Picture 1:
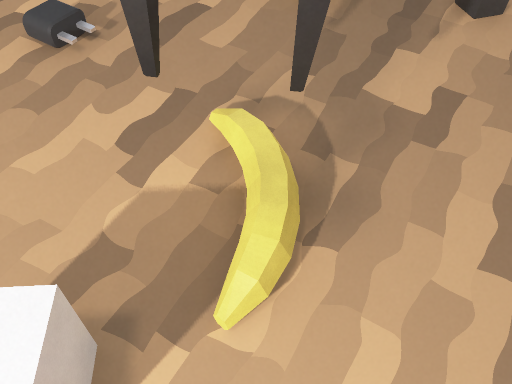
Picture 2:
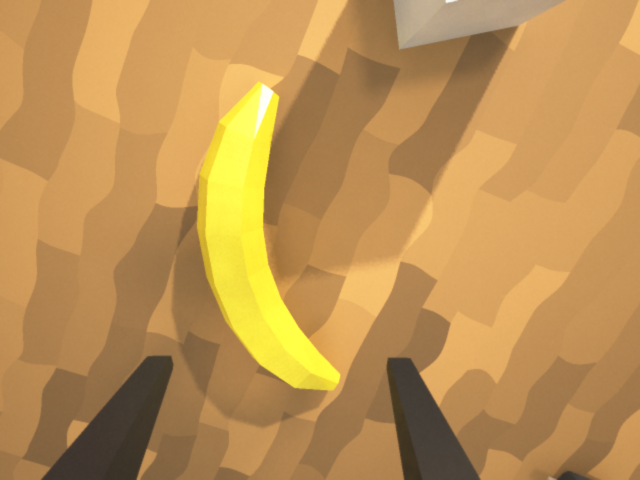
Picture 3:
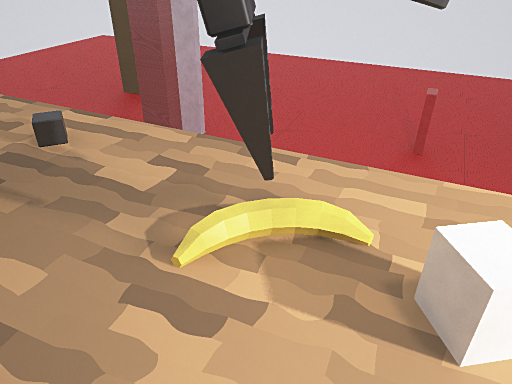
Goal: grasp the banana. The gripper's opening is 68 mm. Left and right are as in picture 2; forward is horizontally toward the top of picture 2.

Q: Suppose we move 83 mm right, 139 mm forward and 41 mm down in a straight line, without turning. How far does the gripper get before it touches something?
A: About 139 mm
